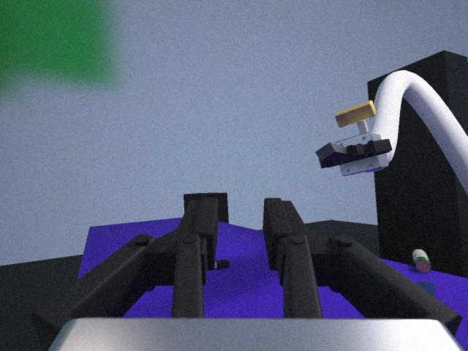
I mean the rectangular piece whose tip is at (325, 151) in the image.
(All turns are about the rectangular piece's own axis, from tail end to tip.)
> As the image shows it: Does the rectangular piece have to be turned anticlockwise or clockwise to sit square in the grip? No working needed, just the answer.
clockwise

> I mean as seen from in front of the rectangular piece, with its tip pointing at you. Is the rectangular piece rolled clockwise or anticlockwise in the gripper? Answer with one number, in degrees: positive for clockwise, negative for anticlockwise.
-18
